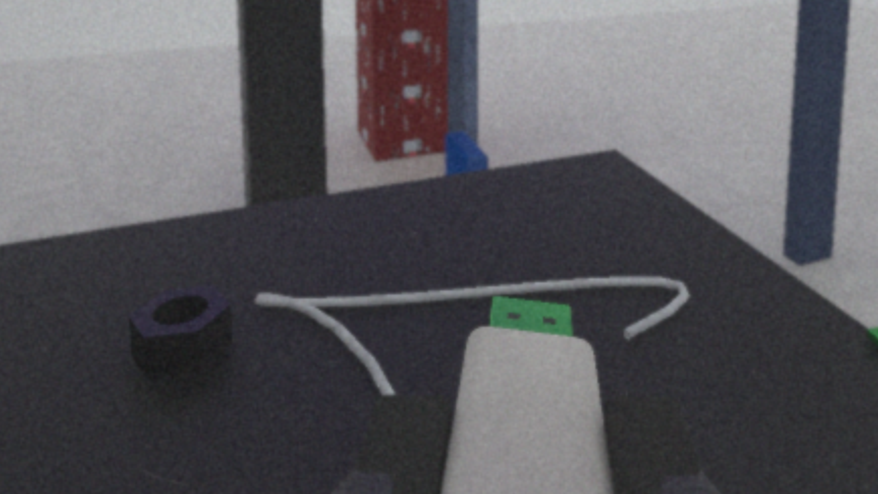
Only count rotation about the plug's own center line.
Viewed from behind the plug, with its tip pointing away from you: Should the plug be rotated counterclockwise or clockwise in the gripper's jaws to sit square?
counterclockwise
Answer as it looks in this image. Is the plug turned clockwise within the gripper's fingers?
yes
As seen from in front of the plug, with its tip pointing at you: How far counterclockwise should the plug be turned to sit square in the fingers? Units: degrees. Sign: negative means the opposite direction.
-7
